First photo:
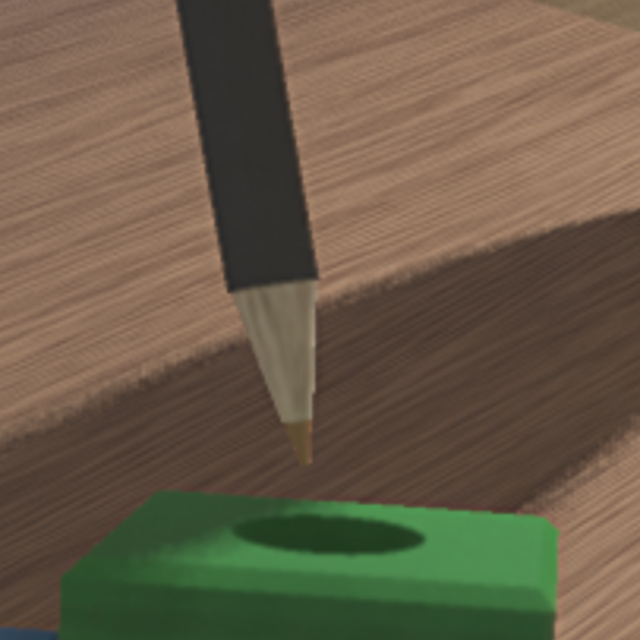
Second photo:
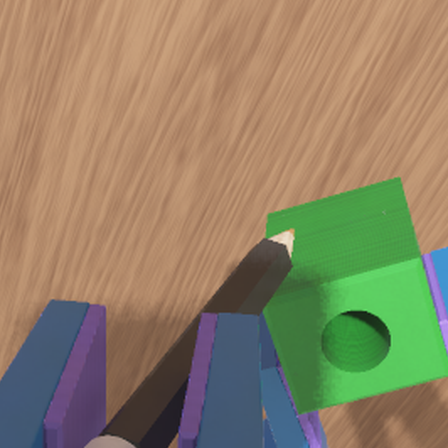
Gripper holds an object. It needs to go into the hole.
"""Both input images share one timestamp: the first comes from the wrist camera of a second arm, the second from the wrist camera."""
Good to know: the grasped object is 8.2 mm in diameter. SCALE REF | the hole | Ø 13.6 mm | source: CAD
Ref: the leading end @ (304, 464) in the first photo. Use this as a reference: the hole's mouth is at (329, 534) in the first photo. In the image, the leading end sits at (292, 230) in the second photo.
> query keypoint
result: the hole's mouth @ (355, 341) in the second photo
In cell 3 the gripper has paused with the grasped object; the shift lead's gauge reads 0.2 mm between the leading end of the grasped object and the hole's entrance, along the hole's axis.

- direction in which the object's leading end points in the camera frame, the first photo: [0.15, 0.98, 0.13]
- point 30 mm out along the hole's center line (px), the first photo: (349, 97)

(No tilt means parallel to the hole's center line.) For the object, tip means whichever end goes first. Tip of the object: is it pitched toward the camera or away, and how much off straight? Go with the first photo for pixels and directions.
Toward, 6.8°

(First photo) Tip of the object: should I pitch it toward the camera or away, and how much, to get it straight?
Away, 6.8°

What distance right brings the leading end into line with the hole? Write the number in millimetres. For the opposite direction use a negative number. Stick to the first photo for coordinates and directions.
2
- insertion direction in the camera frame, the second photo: [0.01, -0.41, 0.91]

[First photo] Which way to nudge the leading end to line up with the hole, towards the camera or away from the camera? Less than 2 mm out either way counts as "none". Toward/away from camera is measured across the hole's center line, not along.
towards

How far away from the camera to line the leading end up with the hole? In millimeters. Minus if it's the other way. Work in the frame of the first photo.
-26
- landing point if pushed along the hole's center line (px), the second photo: (292, 230)
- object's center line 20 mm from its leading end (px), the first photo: (262, 222)
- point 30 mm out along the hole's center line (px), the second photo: (363, 424)
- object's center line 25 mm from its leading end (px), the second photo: (253, 282)

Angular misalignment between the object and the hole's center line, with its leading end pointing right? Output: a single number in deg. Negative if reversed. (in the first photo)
12.2
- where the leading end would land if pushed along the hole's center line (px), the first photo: (304, 467)
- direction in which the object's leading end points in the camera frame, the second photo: [0.25, -0.38, 0.89]

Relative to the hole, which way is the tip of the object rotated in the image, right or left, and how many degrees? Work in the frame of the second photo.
Right, 13.8 degrees

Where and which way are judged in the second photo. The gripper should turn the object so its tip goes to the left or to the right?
So the tip goes to the left.
